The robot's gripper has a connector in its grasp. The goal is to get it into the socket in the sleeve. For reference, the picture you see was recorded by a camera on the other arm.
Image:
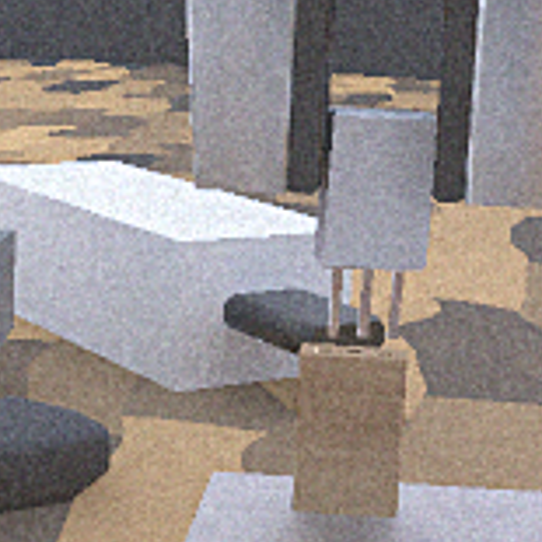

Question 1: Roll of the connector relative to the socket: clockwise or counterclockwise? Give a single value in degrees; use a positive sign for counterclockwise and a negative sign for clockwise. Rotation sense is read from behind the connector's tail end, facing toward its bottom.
14.6
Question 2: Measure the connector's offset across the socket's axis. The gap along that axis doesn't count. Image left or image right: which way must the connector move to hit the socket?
Image left
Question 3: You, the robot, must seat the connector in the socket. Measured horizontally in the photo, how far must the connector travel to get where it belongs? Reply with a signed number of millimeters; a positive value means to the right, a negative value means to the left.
-1 mm
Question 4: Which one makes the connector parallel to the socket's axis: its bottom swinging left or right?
Right
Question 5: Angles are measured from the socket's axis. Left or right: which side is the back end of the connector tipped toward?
Right
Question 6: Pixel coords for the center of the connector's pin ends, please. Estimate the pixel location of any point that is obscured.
[362, 336]
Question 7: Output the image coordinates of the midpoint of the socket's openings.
[354, 351]
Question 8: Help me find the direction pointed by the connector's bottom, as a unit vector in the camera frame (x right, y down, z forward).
[-0.11, 0.94, 0.31]
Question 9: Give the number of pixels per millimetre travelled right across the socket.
12.0
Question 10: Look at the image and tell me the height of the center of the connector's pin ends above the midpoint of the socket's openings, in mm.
2 mm
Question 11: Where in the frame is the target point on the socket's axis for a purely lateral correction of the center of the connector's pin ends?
[355, 332]
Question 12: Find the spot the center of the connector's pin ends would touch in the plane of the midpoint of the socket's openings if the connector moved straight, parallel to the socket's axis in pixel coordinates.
[361, 356]
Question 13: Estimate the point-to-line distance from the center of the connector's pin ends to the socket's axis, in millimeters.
2 mm
